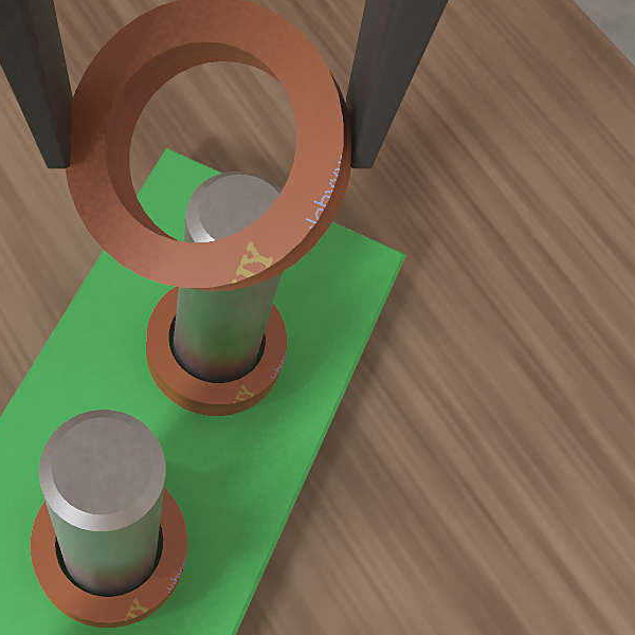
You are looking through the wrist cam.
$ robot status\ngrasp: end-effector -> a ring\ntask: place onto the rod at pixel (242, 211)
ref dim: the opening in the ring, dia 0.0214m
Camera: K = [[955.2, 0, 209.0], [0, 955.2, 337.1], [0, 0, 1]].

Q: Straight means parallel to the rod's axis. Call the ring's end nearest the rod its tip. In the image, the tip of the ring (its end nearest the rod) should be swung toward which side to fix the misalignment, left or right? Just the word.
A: left

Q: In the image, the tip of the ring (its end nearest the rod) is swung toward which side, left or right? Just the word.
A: right

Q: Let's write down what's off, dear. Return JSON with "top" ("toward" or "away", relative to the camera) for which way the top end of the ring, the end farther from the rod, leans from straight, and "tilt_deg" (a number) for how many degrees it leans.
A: {"top": "toward", "tilt_deg": 28}

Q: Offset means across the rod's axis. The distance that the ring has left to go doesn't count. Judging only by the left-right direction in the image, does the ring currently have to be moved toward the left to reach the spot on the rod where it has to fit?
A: No

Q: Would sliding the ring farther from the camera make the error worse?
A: No

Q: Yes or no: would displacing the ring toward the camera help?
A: No

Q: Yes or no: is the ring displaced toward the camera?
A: Yes
